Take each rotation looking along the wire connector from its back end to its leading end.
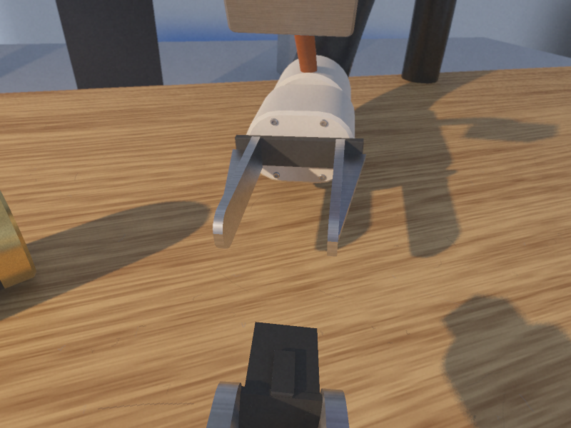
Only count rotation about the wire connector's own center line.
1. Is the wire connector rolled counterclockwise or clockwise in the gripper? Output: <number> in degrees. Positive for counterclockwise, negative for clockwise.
-3
